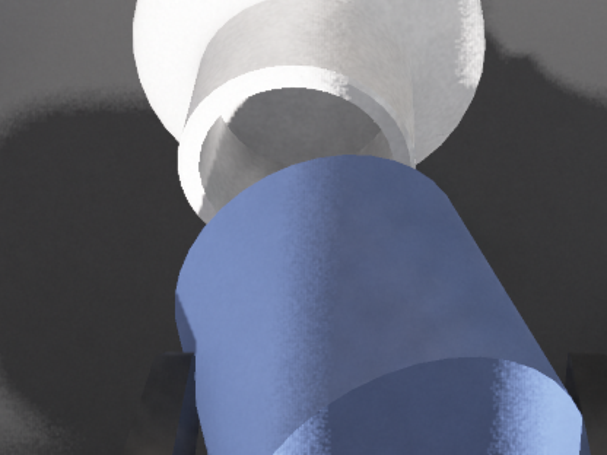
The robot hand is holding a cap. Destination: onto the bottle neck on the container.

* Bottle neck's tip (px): [296, 170]
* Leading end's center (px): [323, 280]
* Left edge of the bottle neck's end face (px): [181, 161]
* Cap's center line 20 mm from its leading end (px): [385, 427]
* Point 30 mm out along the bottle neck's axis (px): [274, 381]
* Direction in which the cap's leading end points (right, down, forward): [-0.30, -0.39, 0.87]
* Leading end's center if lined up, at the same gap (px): [289, 241]
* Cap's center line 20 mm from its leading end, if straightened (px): [313, 439]
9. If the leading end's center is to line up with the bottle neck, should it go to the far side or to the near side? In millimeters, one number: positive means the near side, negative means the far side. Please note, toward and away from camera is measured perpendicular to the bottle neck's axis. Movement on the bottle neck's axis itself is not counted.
4.7
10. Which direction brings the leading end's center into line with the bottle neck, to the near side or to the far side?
Near side
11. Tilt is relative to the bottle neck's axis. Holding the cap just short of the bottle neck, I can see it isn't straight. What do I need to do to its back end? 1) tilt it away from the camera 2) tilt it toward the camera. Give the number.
1
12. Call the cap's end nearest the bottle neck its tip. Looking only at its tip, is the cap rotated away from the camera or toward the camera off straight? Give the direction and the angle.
Away from the camera, 3°
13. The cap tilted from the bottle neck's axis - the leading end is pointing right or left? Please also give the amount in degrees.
Left, 18°
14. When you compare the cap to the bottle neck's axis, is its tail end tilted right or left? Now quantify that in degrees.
Right, 18°
